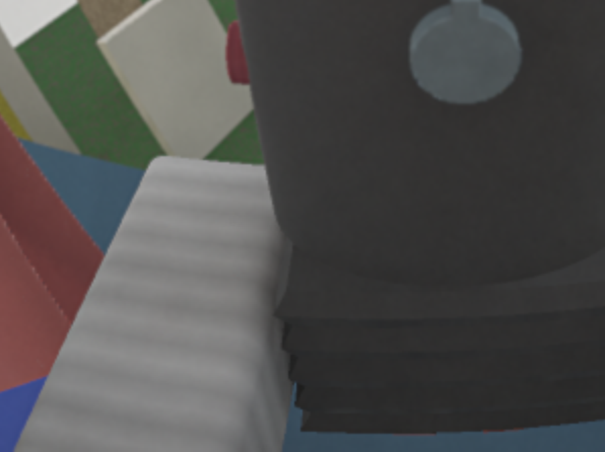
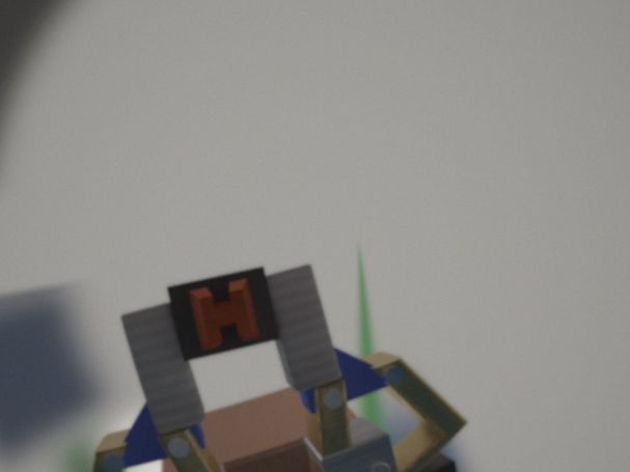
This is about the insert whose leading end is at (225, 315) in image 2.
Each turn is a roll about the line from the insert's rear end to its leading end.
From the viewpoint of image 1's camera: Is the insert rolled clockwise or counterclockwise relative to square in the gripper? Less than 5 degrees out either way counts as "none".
none

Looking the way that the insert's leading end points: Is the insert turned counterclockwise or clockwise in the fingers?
Counterclockwise
